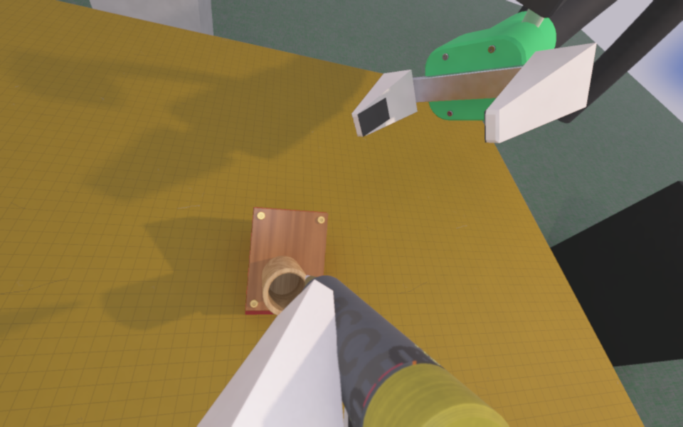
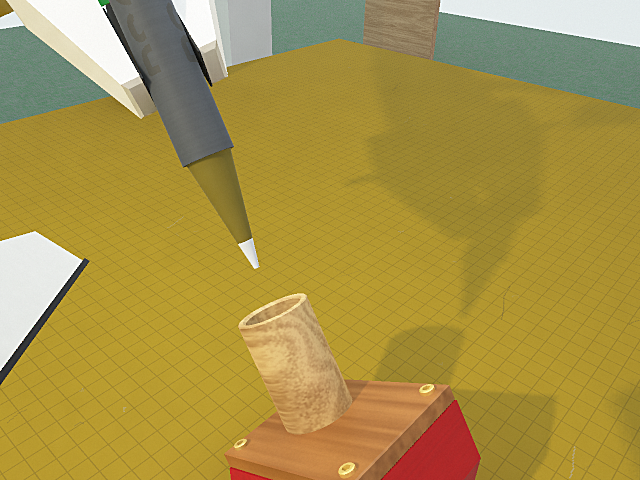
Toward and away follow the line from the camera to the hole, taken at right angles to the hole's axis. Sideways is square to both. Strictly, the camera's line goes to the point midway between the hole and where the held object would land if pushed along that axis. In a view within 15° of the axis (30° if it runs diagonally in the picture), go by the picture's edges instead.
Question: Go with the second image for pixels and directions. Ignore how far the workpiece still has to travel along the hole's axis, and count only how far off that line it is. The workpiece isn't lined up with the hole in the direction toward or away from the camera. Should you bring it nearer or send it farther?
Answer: Farther

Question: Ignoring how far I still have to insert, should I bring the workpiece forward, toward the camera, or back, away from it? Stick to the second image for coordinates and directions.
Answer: I should bring it back.

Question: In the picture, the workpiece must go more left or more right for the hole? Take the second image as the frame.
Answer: More left

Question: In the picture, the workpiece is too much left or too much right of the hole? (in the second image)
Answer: Too much right
